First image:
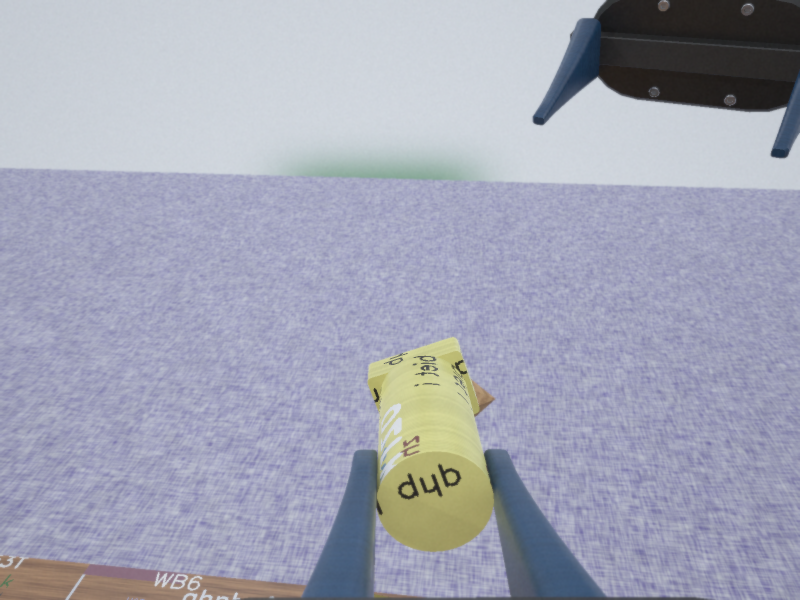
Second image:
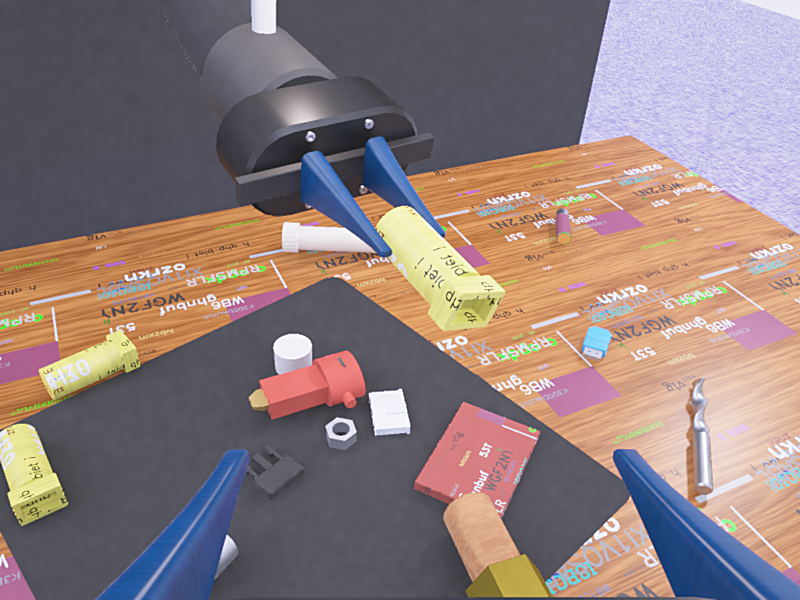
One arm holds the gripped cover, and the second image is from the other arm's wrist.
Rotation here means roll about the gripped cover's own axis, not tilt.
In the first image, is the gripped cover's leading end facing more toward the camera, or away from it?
Away

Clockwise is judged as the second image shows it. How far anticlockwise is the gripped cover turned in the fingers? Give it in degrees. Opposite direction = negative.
-19.1

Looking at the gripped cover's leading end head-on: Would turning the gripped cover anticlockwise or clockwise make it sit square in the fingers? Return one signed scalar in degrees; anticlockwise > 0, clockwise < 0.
19.1
